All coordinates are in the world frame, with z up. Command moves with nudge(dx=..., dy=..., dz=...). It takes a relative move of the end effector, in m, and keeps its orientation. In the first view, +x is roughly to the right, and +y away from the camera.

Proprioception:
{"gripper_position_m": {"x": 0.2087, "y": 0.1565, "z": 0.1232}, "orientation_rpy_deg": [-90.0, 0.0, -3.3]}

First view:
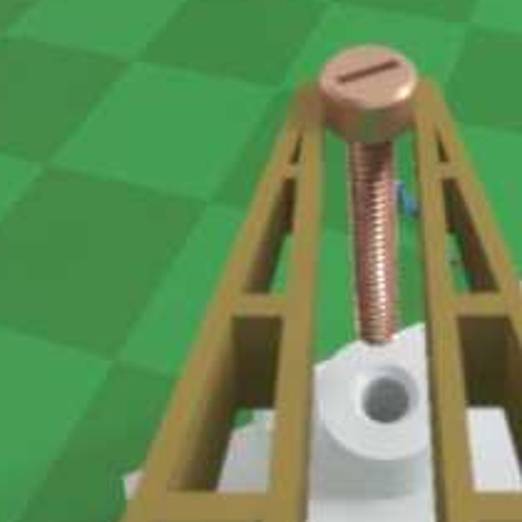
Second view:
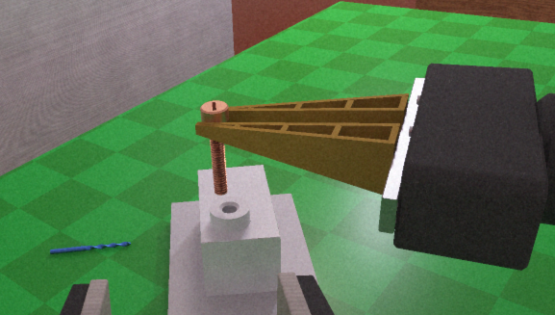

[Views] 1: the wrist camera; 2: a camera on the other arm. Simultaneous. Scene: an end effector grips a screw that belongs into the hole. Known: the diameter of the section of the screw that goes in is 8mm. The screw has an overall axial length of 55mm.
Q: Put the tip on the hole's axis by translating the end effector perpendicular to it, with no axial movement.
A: nudge(dx=0.0011, dy=-0.0042, dz=0.0000)

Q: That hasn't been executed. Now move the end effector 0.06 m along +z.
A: nudge(dx=0.0000, dy=0.0000, dz=0.0600)
